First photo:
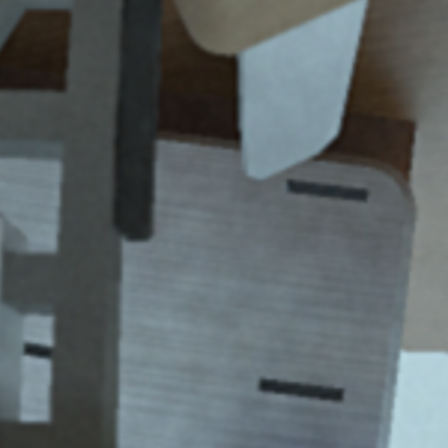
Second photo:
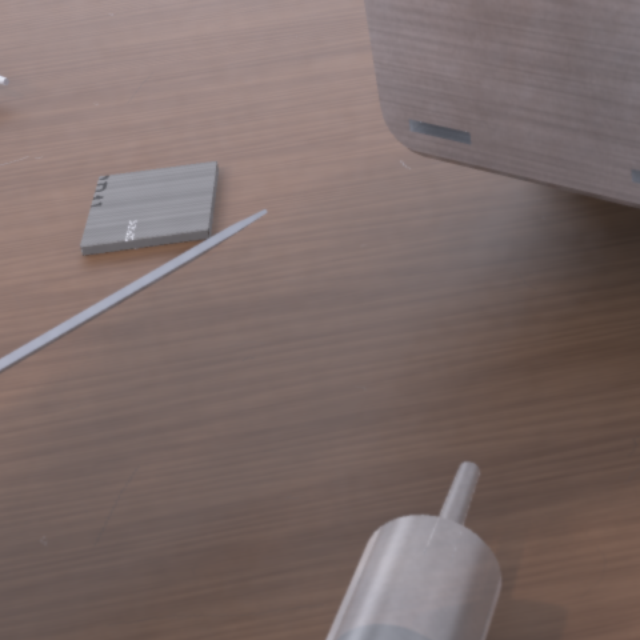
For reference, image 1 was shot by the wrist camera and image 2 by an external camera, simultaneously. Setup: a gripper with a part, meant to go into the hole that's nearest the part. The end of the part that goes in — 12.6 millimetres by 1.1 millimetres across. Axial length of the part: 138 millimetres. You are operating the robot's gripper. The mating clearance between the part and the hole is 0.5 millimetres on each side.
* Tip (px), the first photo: (288, 164)
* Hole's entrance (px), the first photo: (327, 190)
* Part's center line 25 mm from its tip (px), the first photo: (293, 114)
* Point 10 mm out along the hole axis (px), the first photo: (327, 179)
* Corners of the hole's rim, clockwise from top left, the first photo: (286, 178), (369, 189), (367, 202), (284, 192)
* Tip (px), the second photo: (253, 219)
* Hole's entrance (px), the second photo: (439, 131)
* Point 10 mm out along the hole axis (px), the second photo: (401, 154)
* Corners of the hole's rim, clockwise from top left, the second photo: (408, 118), (470, 132), (471, 144), (410, 130)
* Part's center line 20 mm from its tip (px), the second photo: (148, 280)
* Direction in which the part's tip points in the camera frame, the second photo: [0.62, -0.50, 0.60]
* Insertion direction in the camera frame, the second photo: [0.60, -0.48, 0.64]
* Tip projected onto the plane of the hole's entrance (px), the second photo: (455, 104)
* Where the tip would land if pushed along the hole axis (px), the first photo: (295, 221)
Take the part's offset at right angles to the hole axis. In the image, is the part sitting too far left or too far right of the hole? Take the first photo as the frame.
Left
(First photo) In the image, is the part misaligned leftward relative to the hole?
Yes
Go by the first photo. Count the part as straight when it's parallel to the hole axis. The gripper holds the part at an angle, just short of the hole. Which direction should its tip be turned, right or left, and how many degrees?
Right, 2.5 degrees
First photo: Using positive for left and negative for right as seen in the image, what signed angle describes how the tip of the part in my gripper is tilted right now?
2.5°
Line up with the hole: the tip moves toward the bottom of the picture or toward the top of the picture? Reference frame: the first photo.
Up
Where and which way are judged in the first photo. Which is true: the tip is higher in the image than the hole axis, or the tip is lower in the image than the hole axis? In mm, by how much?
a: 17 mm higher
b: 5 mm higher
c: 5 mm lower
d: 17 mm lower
c
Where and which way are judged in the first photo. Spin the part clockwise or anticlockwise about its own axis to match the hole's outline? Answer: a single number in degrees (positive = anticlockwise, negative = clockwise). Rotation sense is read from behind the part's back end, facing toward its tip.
-33.4
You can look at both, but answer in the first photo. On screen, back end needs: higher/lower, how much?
Lower, 1.6°
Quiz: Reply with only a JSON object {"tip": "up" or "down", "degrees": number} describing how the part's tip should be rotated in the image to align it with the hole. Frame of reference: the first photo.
{"tip": "up", "degrees": 1.6}
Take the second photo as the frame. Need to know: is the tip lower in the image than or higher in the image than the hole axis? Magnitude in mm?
3 mm higher
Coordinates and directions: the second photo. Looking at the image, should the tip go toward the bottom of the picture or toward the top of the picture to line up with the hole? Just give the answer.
Down
